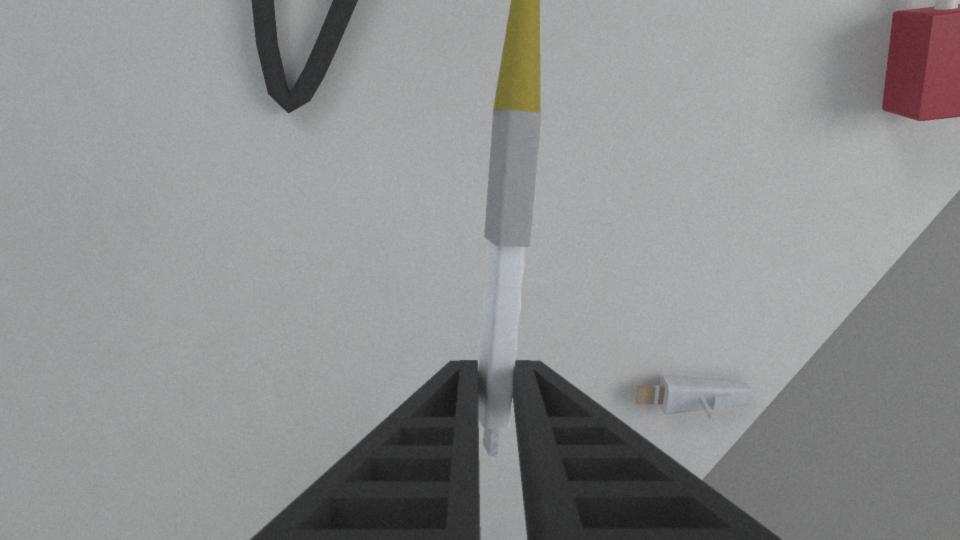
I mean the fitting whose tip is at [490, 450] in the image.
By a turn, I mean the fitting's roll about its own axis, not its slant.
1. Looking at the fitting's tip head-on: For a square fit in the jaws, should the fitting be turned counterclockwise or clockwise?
Counterclockwise
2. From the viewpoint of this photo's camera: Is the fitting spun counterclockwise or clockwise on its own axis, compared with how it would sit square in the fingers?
Counterclockwise
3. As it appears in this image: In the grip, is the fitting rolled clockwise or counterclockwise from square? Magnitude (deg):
13.0° counterclockwise
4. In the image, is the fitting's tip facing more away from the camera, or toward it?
Away
